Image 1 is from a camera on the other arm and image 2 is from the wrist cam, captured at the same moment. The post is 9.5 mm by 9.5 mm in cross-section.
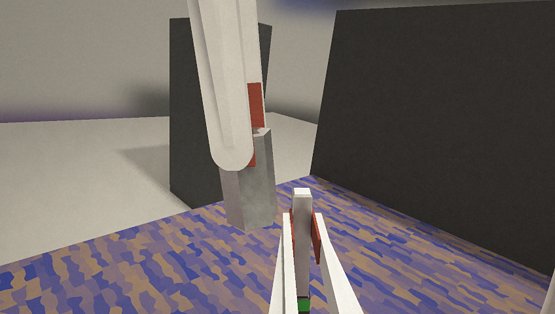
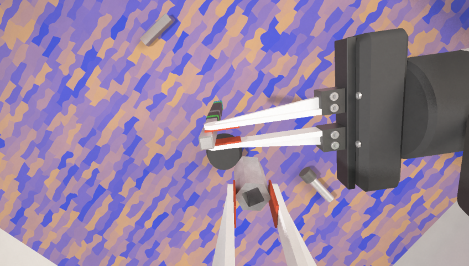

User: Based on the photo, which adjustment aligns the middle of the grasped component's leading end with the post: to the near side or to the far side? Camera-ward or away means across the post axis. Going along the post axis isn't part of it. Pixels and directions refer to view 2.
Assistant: near side
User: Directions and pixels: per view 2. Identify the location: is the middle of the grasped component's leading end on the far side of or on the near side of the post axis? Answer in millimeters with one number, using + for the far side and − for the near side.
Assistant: 16.6
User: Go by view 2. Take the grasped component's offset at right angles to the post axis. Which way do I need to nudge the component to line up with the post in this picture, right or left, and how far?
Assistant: Left, 29.0 mm
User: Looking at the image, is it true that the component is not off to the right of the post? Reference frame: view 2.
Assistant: No
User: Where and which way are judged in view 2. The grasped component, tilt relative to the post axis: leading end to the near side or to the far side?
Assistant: near side
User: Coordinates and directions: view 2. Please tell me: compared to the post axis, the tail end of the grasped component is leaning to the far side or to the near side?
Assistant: far side
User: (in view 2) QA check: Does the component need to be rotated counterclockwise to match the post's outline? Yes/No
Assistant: No
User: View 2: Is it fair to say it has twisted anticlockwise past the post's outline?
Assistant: Yes
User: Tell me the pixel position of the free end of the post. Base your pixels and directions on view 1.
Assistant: (302, 190)
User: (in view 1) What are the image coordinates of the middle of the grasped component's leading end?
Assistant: (253, 217)
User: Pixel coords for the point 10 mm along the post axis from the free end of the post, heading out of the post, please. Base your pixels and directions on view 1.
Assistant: (302, 171)
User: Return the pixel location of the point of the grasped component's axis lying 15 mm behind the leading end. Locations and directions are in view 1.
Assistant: (249, 182)
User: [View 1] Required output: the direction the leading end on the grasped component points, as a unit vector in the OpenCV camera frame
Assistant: [0.08, 0.95, 0.32]
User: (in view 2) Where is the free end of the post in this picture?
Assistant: (206, 143)
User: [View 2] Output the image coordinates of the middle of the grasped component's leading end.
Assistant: (248, 168)
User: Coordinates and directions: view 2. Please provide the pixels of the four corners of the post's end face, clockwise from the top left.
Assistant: (199, 138), (211, 136), (213, 148), (201, 149)
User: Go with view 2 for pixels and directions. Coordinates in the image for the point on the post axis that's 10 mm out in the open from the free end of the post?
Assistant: (204, 148)
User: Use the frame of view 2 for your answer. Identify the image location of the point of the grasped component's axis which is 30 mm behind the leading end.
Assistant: (252, 193)
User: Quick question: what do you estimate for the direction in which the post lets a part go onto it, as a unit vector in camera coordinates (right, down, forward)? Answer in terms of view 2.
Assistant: [-0.01, -0.27, 0.96]
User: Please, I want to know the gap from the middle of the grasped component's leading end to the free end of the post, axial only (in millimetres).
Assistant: 0.8 mm
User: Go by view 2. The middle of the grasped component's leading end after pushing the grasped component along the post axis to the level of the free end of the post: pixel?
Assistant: (248, 167)
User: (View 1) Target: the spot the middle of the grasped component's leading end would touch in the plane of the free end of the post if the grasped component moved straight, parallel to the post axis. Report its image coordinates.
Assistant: (253, 219)
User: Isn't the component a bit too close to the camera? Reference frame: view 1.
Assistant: Yes
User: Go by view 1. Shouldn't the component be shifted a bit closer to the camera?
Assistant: No
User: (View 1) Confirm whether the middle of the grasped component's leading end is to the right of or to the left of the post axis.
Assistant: left
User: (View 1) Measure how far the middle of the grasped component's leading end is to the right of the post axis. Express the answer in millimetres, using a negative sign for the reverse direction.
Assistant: -20.8
